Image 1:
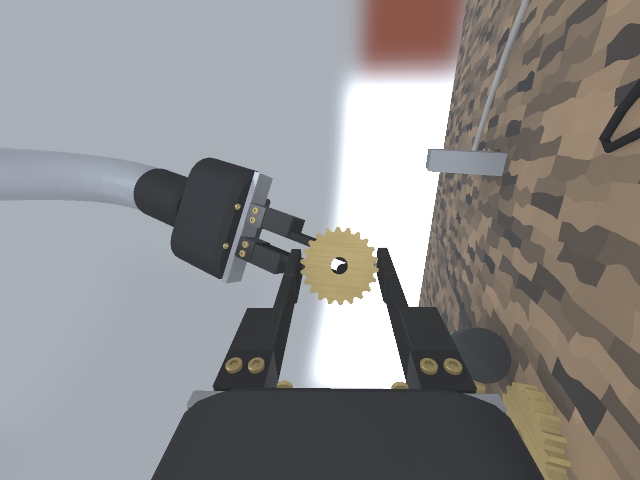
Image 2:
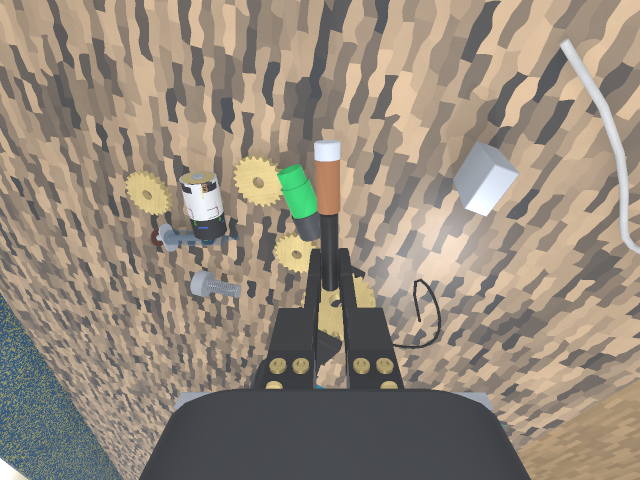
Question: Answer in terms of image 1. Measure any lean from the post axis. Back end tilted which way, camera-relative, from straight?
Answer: Toward the camera.
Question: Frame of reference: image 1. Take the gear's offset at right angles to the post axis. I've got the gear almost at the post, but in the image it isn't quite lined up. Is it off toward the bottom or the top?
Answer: top
